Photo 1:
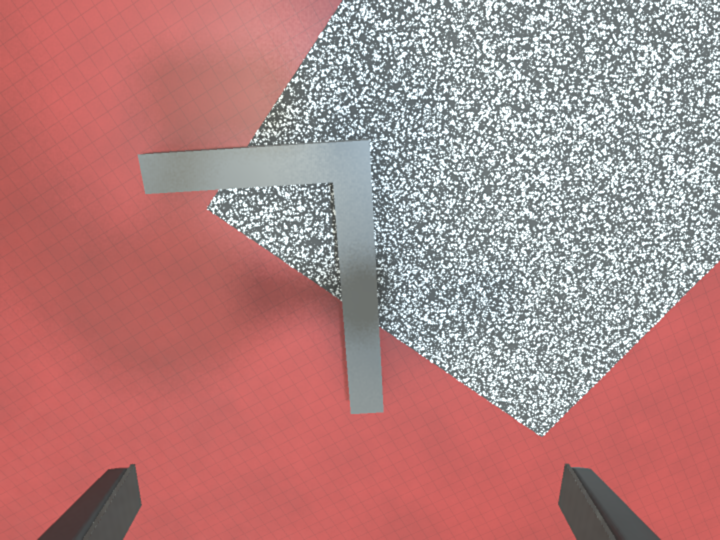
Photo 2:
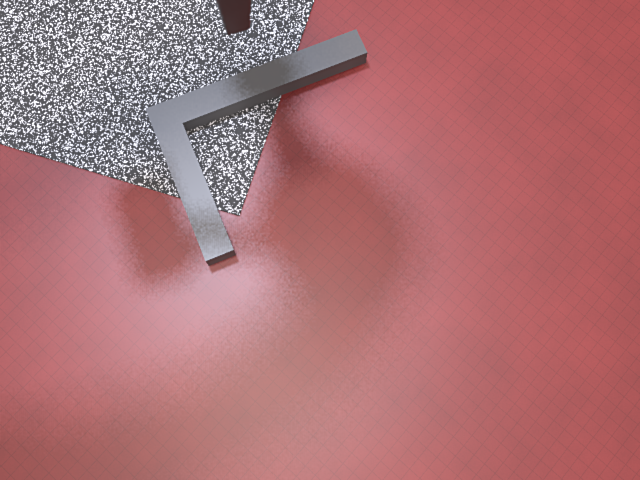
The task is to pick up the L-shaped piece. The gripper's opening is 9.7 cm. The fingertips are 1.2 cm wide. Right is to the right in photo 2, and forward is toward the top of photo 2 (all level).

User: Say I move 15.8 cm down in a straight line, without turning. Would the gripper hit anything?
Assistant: No
